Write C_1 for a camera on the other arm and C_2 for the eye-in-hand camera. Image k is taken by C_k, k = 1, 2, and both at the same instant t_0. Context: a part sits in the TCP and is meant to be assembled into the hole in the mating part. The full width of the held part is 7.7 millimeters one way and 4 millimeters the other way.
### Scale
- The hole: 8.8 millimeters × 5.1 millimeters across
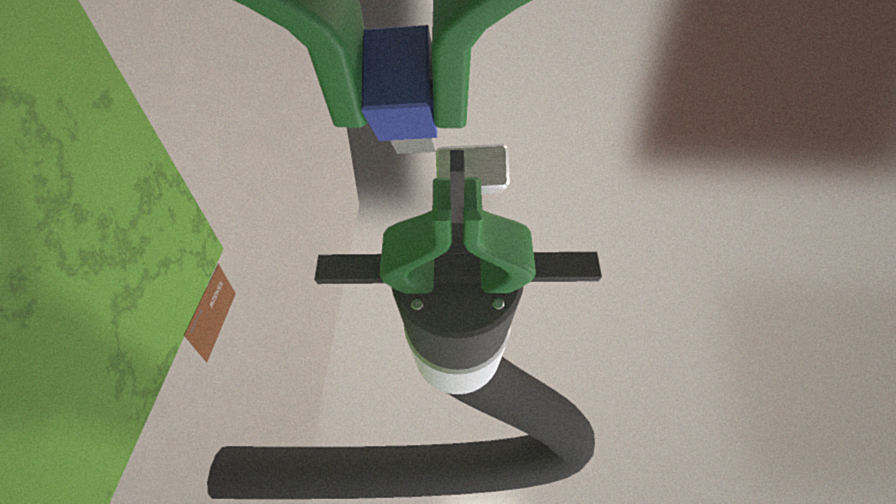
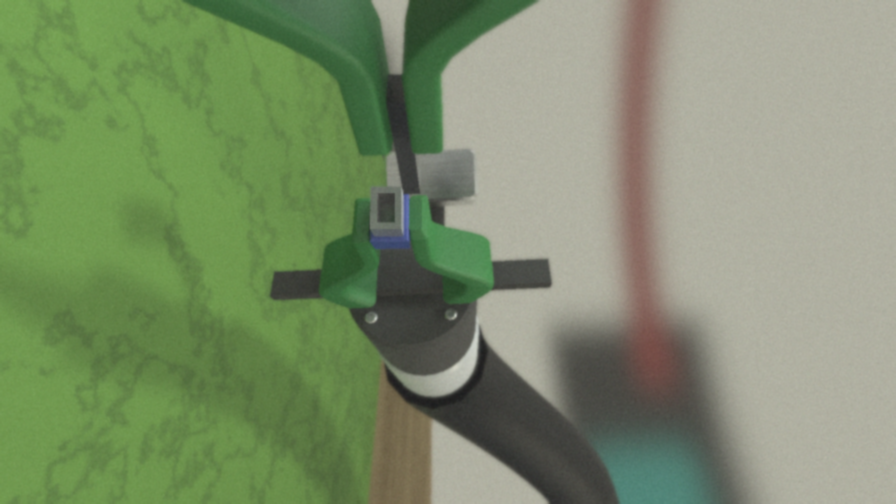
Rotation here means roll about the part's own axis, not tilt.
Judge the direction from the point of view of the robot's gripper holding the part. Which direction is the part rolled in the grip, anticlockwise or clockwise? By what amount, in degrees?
0°
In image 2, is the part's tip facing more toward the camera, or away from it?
Away
